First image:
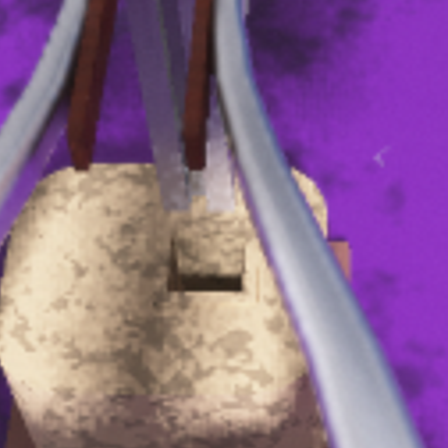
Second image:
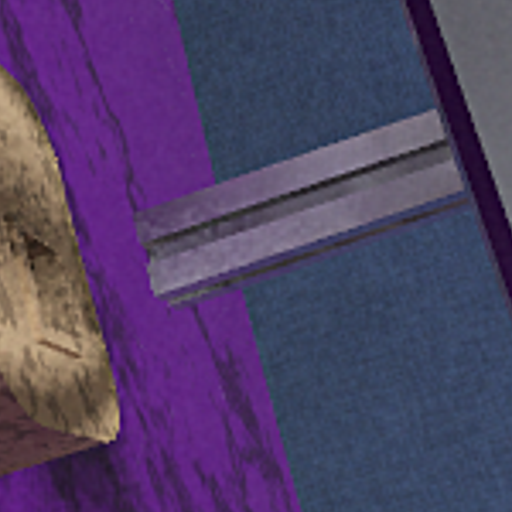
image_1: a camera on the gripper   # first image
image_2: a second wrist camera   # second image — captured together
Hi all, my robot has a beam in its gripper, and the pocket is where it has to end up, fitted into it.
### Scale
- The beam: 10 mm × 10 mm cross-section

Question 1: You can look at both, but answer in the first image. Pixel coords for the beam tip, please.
(201, 184)
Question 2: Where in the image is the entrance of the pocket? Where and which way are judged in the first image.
(206, 261)
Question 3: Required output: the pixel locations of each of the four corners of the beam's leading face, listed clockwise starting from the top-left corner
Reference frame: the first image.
(169, 158), (238, 157), (235, 210), (164, 211)
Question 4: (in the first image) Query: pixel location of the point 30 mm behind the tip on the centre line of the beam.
(178, 29)
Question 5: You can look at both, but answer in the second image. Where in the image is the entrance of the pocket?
(49, 285)
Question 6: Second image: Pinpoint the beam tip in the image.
(154, 263)
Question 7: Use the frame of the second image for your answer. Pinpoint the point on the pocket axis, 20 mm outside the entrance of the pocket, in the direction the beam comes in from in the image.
(209, 230)
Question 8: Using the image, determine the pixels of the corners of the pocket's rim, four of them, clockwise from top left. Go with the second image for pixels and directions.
(21, 230), (54, 250), (77, 338), (44, 323)
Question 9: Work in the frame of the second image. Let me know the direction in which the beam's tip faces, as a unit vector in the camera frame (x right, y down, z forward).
[-0.94, 0.32, -0.07]
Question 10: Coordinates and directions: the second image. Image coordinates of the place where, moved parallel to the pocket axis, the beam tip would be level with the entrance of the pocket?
(64, 294)
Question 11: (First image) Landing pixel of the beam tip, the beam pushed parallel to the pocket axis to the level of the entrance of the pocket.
(209, 235)
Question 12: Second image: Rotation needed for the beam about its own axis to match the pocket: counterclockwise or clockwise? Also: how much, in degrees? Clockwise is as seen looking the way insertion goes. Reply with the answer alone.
0°
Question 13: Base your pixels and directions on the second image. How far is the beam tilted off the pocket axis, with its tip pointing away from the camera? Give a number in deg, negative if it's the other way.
0
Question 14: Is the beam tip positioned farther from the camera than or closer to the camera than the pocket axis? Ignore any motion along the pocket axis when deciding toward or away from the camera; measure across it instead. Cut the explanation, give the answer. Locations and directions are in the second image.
Farther
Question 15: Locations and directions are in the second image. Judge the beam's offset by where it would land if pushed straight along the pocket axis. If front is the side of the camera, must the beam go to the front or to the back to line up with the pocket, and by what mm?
To the front, 5 mm.
